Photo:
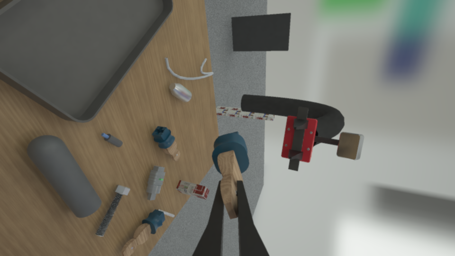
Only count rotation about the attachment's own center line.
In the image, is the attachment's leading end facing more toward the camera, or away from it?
away

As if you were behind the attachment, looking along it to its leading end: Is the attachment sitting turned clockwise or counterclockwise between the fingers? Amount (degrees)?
16 deg counterclockwise

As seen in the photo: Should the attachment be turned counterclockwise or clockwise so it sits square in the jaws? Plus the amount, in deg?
16 deg clockwise

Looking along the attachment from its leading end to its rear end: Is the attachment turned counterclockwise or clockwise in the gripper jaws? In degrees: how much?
16 deg clockwise
